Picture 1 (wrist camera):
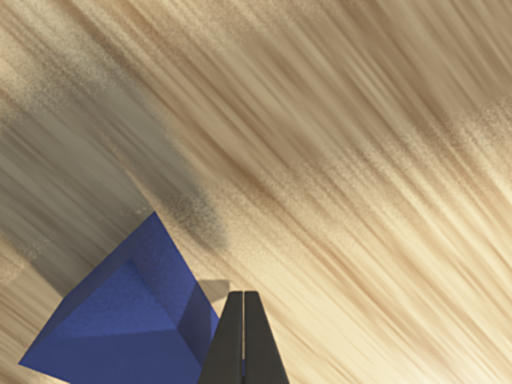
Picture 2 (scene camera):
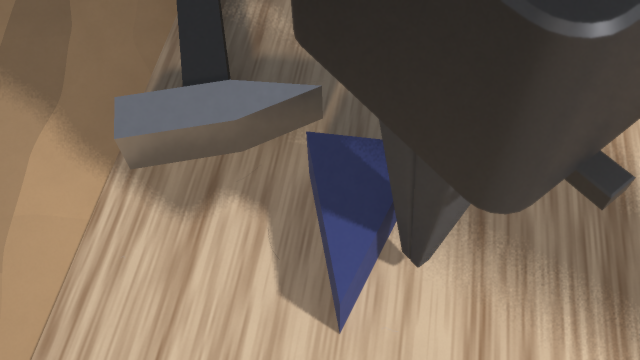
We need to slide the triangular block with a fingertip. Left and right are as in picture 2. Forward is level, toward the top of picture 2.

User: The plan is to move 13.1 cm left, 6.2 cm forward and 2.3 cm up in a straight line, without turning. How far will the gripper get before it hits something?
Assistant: About 0.6 cm
